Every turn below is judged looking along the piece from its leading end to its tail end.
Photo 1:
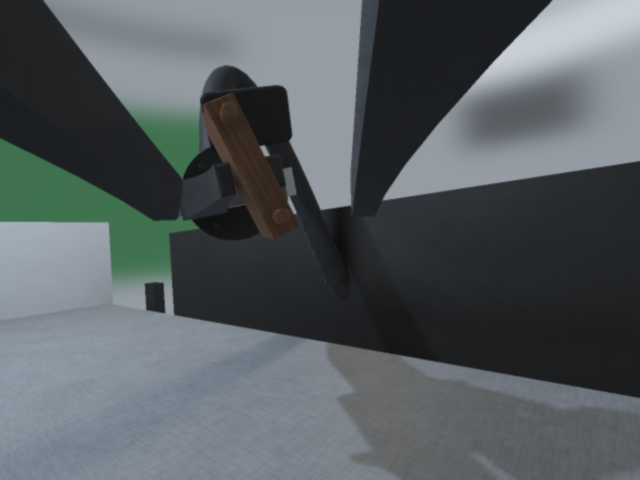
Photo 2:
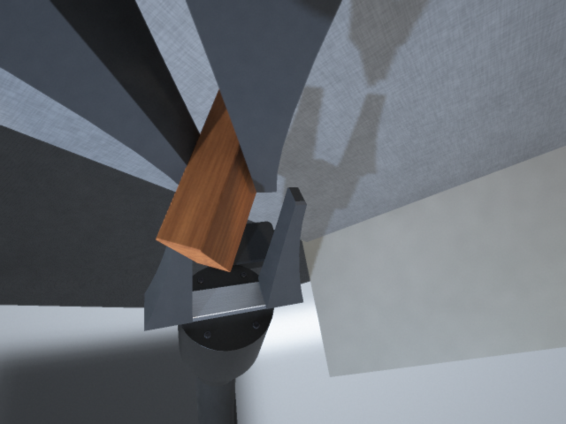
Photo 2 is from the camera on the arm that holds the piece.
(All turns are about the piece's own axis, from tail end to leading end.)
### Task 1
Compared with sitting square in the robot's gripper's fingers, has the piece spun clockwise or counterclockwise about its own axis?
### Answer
Counterclockwise
